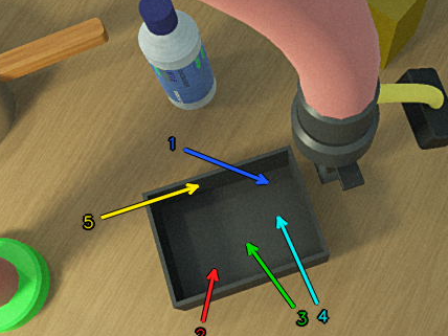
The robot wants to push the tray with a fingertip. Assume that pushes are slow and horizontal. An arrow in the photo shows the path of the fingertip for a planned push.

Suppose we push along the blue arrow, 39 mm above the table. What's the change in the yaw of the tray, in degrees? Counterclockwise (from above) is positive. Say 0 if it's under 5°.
-24
